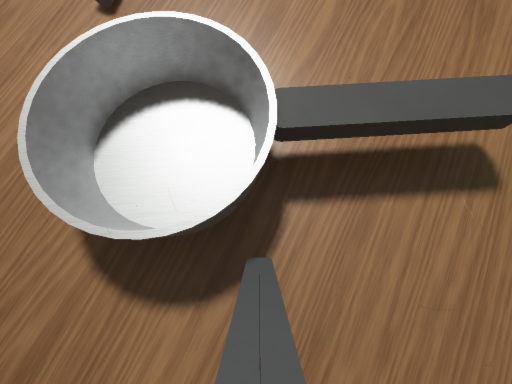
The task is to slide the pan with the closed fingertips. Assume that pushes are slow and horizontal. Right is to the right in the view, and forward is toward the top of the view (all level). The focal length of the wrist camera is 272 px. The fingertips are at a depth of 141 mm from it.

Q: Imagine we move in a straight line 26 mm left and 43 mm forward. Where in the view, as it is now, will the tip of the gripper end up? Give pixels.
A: [213, 181]

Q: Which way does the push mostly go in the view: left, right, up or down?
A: up

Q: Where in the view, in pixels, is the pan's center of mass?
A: [187, 137]

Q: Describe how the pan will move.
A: It slides along with almost no turn.
